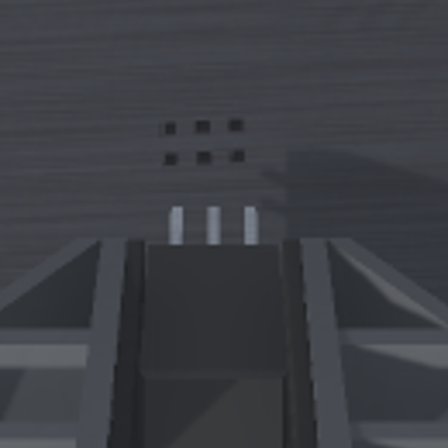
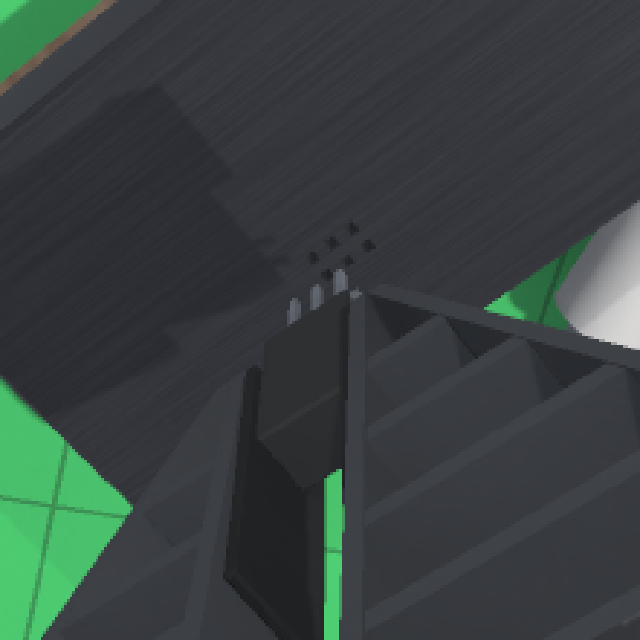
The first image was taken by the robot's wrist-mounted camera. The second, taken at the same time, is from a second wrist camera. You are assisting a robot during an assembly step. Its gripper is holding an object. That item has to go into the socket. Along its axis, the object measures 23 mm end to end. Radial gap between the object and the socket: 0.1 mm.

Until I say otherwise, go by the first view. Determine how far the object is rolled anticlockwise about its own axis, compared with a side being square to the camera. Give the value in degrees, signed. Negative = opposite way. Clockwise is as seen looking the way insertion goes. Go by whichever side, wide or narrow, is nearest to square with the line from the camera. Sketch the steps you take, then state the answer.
Across its leading end, its midline runs from (171, 227) to (255, 227)
Square to the camera, that would run from (171, 227) to (255, 227)
So it's rolled about 0°
Answer: 0
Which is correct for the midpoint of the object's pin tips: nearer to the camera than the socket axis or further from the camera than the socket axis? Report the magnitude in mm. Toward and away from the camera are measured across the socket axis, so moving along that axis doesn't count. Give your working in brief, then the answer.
The first view: leading end at (213, 227), socket at (203, 143)
The second view: leading end at (325, 298), socket at (339, 252)
Let g be the gap along the axis, d the offset away from the first view's camera, and s the offset to the right in the first view
s ≈ 0.7 mm
In the first view it looks 5.9 mm out along the axis: 0.45 g + 0.89 d - 0.01 s = 5.9
In the second view it looks 4.2 mm out along the axis: 0.45 g - 0.73 d + 0.52 s = 4.2
Solving: g = 10.6 mm, d = 1.3 mm
Answer: Further, 1.3 mm
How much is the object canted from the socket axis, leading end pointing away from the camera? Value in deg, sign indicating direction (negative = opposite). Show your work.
If it were straight, the object would be seen about 29° from end-on
It's seen about 29° from end-on
Its tail end leans 29 - 29 = 0°
Answer: 0
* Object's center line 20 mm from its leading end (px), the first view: (213, 393)
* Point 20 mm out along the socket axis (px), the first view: (202, 282)
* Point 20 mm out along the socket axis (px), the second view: (340, 357)
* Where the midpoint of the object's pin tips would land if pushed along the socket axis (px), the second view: (326, 247)
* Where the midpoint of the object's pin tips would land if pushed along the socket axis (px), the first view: (213, 158)
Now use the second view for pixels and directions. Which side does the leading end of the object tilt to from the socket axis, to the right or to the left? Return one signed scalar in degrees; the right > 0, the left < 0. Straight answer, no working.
0
